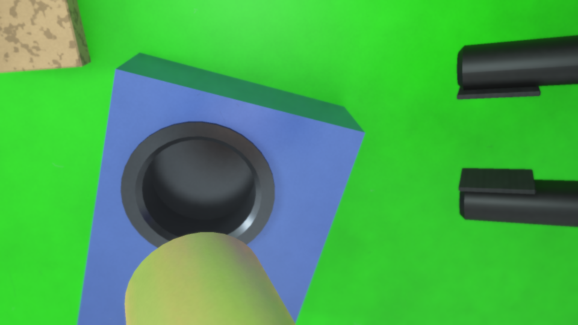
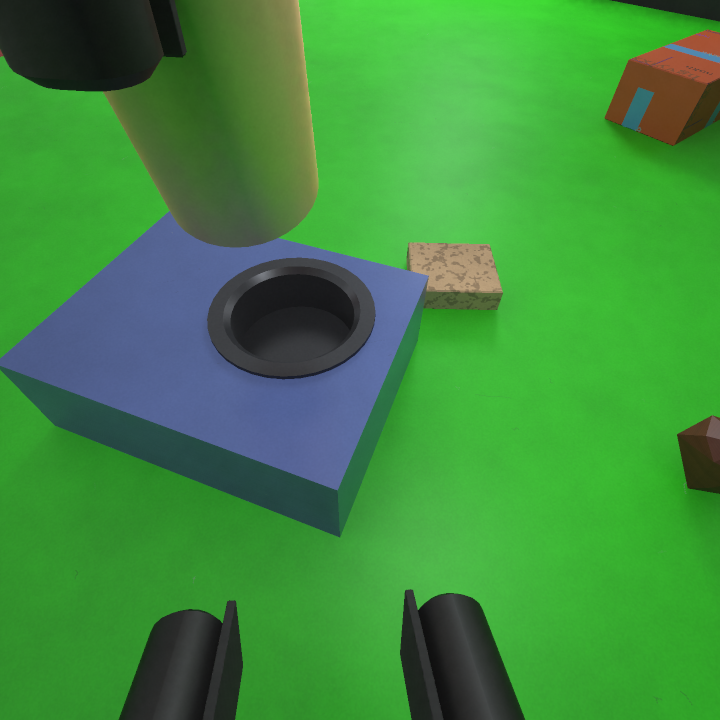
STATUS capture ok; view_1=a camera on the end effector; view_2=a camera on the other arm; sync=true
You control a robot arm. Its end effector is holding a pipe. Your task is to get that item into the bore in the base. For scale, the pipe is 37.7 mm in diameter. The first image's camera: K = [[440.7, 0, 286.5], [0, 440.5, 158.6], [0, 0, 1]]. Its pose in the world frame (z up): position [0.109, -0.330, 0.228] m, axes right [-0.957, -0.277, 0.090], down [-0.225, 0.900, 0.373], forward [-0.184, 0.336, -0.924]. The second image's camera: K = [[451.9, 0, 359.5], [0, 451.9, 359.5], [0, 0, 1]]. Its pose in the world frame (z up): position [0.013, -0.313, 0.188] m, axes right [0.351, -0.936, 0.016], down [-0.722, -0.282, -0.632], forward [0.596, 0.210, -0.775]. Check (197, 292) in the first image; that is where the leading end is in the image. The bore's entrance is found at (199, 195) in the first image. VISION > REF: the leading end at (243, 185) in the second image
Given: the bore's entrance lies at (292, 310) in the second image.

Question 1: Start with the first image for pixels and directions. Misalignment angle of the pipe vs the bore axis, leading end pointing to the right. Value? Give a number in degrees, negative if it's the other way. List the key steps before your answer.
Leading end at (197, 292)
10 mm back along its center line: (205, 316)
If it were straight, that would be at (193, 318)
The difference has a component of 10.8 px to the right
At about 3.96 px/mm, that's 10.8 / 3.96 = 2.7 mm
Its tail end leans asin(2.7 / 10) = 16° that way, so its leading end points to the left
=> -16

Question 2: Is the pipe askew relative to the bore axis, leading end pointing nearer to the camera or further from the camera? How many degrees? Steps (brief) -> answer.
Leading end at (197, 292)
10 mm back along its center line: (205, 316)
If it were straight, that would be at (193, 318)
The difference has a component of 2.1 px nearer to the camera
At about 3.14 px/mm, that's 2.1 / 3.14 = 0.7 mm
Its tail end leans asin(0.7 / 10) = 4° that way, so its leading end points further from the camera
=> 4° further

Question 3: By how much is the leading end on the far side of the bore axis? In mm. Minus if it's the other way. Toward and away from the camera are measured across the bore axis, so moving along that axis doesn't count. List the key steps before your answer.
The first image: leading end at (197, 292), bore at (199, 195)
The second image: leading end at (243, 185), bore at (292, 310)
Let g be the gap along the axis, d the offset away from the first image's camera, and s the offset to the right in the first image
s ≈ 4.8 mm
In the first image it looks 26.4 mm out along the axis: 0.45 g + 0.89 d - 0.03 s = 26.4
In the second image it looks 32.2 mm out along the axis: 0.72 g + 0.33 d - 0.61 s = 32.2
Solving: g = 45.7 mm, d = 6.7 mm
=> +6.7
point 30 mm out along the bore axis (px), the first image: (189, 239)
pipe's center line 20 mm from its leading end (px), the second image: (220, 114)
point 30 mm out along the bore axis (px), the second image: (281, 233)
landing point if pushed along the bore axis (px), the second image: (269, 315)
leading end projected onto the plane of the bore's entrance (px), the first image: (209, 212)
